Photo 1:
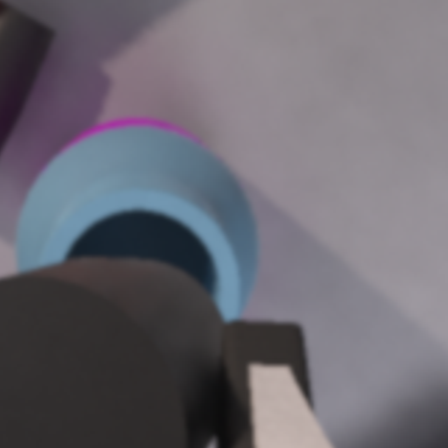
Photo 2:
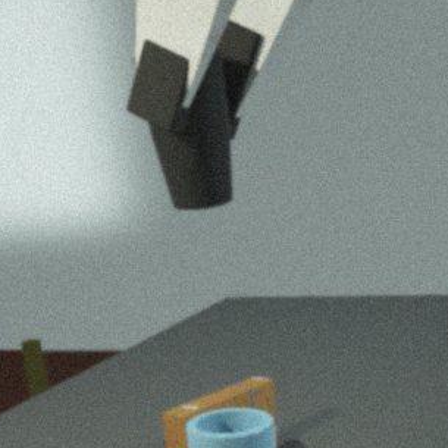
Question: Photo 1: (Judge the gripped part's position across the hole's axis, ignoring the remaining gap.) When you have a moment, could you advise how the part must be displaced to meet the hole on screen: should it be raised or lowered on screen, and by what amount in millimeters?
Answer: Lowered, 3 mm
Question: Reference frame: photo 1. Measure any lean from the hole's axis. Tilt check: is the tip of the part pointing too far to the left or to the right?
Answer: right
